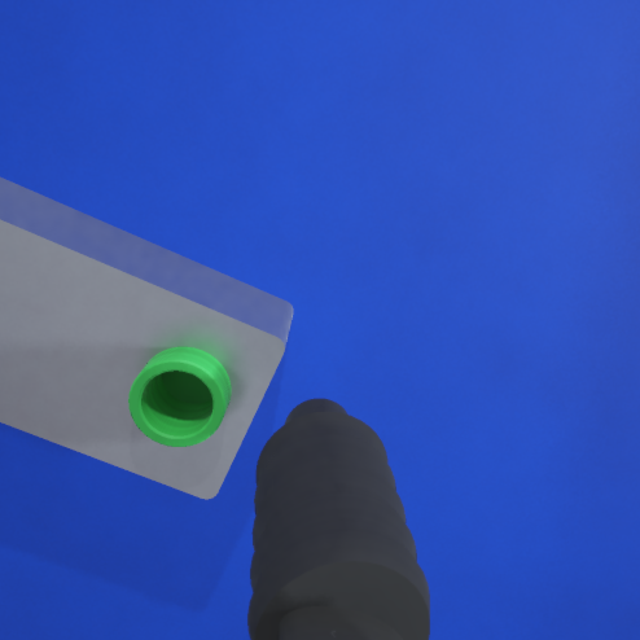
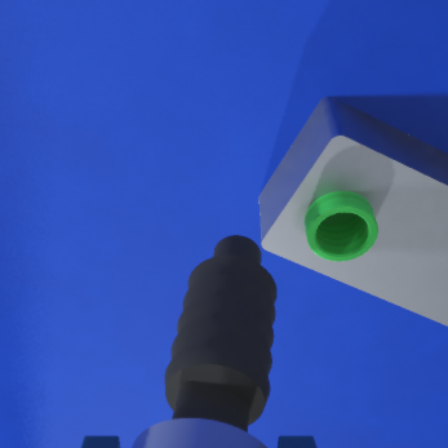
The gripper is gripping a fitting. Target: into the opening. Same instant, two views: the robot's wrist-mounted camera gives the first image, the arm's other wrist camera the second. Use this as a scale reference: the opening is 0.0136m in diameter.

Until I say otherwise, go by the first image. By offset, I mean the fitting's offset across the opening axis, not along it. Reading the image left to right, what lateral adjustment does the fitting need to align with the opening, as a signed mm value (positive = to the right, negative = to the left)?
-26 mm
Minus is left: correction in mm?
-26 mm
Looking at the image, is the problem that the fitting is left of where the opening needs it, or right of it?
It's right of it.
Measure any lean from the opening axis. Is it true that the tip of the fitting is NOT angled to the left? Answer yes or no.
no
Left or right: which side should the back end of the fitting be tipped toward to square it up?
Left
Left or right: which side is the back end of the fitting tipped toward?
Right
